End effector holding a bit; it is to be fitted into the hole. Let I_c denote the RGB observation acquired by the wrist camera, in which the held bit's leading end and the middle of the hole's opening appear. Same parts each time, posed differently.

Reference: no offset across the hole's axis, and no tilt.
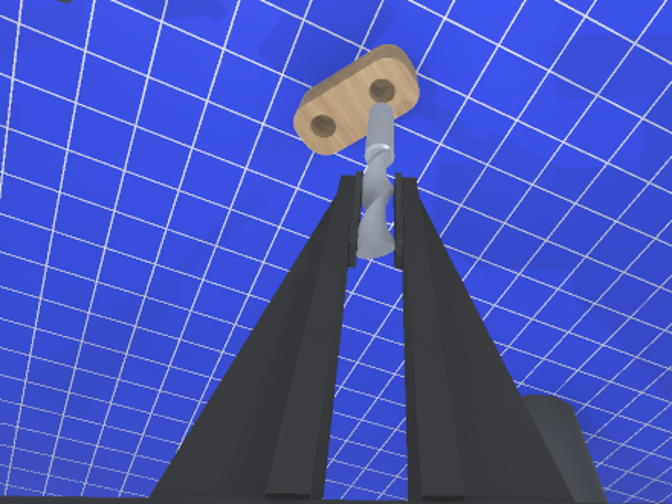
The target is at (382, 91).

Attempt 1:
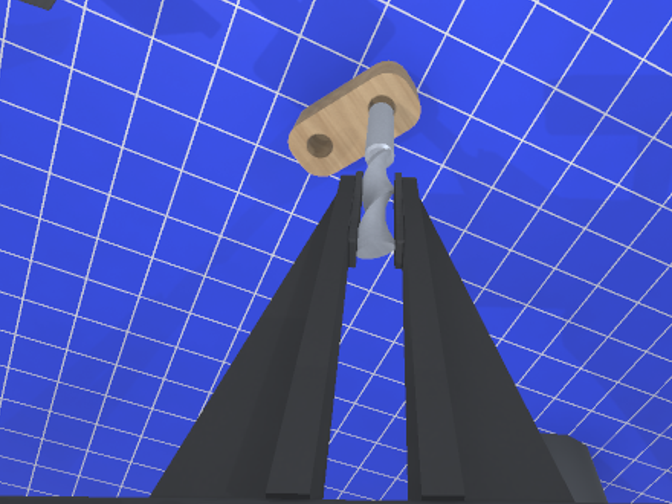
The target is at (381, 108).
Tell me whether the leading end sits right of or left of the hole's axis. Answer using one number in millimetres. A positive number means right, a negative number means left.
-0.2

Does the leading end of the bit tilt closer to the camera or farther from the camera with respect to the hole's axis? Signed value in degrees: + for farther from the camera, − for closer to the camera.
-4

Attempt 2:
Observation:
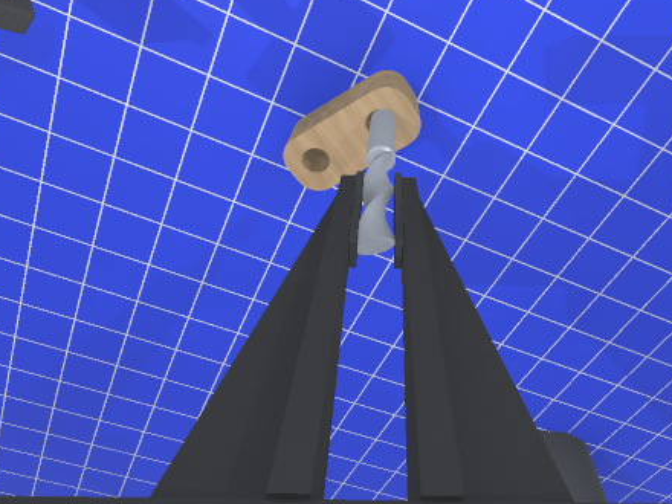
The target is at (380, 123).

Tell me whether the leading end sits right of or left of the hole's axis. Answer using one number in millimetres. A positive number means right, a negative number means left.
1.3

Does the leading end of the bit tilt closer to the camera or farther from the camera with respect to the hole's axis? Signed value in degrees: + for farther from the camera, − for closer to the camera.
2

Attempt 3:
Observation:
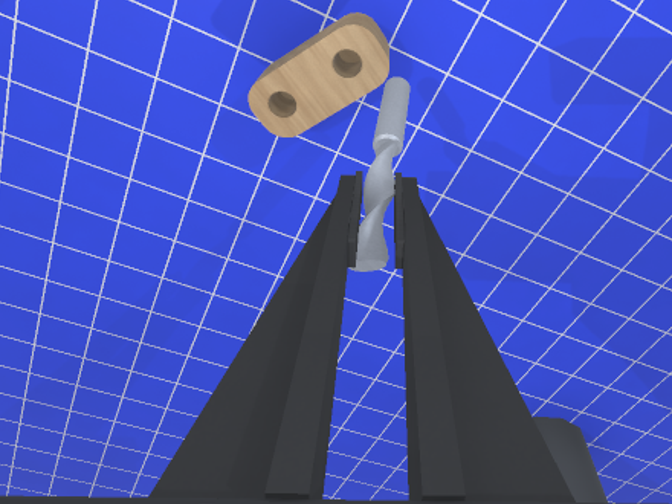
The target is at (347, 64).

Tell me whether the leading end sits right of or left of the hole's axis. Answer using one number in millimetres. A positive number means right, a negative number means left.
22.1

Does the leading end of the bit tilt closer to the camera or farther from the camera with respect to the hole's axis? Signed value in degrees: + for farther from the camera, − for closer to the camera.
-12

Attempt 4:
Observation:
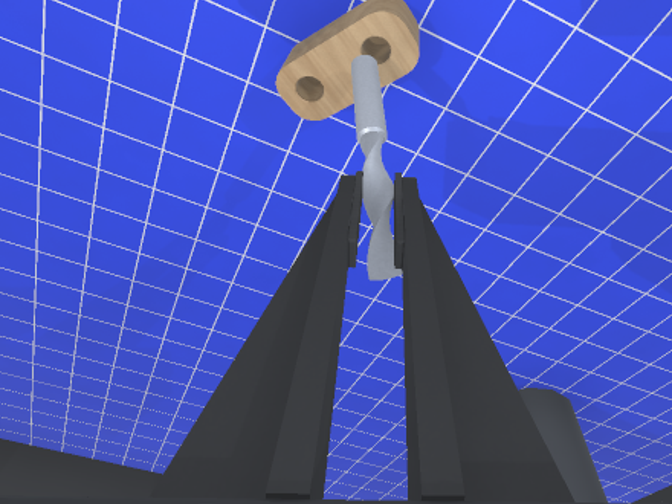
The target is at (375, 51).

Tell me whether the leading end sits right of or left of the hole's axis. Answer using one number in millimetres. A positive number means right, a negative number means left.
-3.6

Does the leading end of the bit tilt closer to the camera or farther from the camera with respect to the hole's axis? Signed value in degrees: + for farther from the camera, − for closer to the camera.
-12

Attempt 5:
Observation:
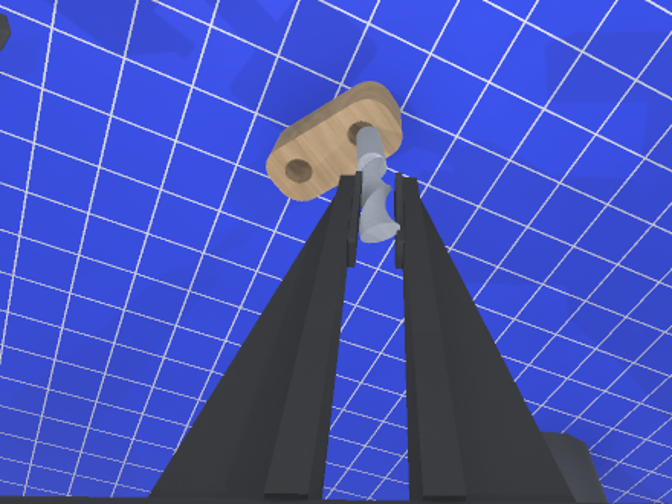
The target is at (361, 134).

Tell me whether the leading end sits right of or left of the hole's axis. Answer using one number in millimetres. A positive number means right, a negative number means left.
3.0

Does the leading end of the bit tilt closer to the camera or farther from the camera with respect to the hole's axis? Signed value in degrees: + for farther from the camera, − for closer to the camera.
10

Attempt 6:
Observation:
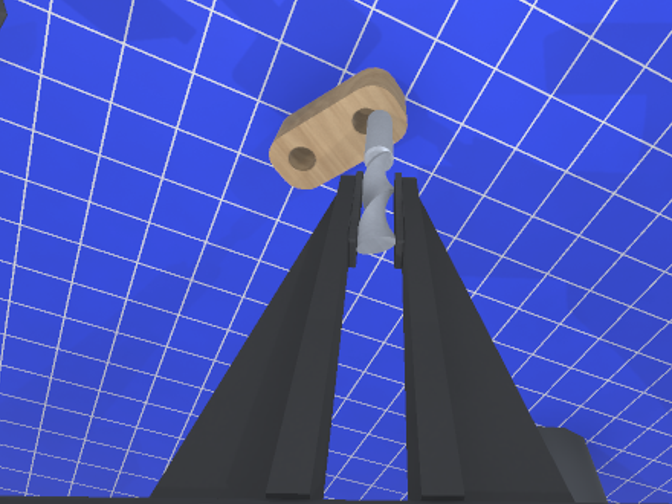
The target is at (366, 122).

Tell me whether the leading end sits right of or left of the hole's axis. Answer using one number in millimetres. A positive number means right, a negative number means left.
5.8

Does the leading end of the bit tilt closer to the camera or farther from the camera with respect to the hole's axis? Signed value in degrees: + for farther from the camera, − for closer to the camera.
3

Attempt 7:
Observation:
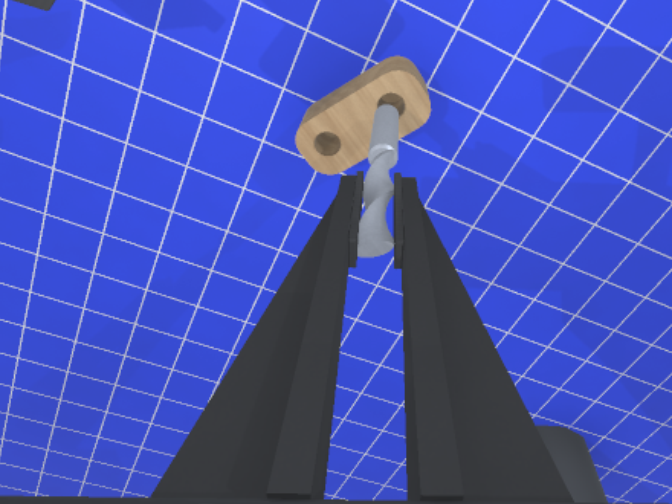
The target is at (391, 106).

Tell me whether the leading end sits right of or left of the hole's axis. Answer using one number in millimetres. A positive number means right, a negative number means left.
-1.9

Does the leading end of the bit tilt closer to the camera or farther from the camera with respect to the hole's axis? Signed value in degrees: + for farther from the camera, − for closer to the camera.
-1
